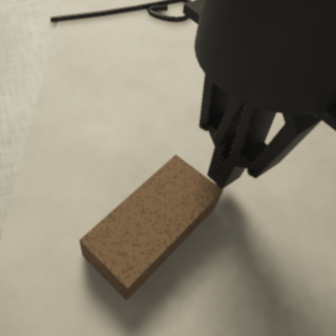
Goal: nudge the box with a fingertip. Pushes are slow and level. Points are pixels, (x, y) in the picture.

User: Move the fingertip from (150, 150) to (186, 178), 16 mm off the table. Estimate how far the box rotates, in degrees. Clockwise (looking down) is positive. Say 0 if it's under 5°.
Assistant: 20
